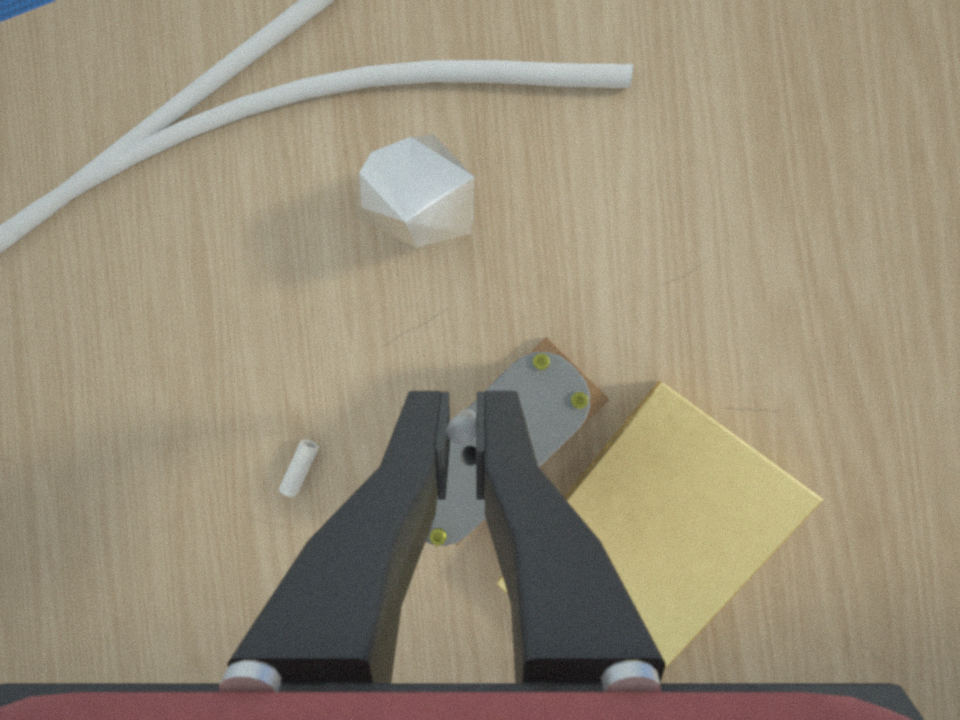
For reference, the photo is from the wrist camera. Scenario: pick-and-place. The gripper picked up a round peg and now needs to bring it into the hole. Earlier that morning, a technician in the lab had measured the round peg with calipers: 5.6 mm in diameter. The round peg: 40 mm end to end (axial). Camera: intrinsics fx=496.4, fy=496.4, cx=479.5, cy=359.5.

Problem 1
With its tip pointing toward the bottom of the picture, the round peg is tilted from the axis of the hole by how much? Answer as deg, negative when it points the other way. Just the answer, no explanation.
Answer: 0

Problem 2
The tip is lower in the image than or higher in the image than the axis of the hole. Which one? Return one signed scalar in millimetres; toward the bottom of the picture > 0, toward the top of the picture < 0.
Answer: -10.7

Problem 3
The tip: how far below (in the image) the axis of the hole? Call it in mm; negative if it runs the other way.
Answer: -10.7

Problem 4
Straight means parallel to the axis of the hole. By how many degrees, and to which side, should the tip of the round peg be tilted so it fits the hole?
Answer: 10° to the right

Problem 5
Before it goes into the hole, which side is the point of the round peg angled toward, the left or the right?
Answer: It's angled toward the left.

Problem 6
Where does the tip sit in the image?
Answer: [467, 419]

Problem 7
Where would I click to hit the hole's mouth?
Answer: [470, 455]

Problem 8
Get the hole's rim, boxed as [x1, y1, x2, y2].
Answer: [460, 445, 480, 466]

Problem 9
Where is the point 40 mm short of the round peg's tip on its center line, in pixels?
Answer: [461, 430]

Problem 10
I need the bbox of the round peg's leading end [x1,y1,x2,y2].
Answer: [456, 409, 477, 429]

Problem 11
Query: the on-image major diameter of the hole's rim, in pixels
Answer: 21 px

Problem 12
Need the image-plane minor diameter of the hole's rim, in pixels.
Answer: 20 px

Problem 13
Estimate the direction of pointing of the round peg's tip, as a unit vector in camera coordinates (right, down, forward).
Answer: [0.00, 0.07, 1.00]

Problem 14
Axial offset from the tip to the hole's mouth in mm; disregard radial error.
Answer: Unclear when looking along the axis: about 2 to 18 mm. A side view would settle it.

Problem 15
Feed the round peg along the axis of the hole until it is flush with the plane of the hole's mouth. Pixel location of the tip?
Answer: [472, 418]
